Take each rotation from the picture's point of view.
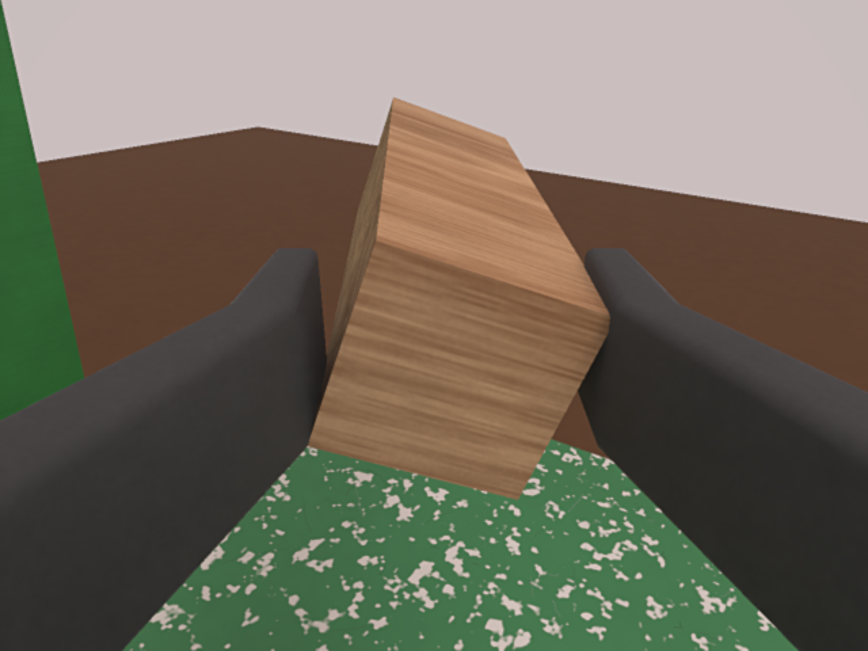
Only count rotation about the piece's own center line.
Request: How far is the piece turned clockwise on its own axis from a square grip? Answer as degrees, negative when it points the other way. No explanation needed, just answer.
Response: 19.7
